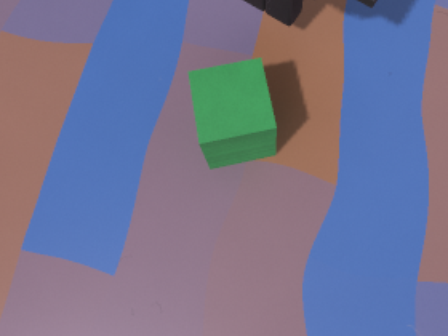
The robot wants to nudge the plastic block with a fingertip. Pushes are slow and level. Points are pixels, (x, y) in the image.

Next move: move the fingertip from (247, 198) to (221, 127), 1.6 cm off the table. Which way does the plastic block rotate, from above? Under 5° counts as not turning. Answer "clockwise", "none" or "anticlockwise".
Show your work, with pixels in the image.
In the image, it goes mostly up.
The center of mass is at (234, 116).
The push's line passes left of the center of mass.
Pushing up, left of the center of mass, turns it clockwise.
Answer: clockwise
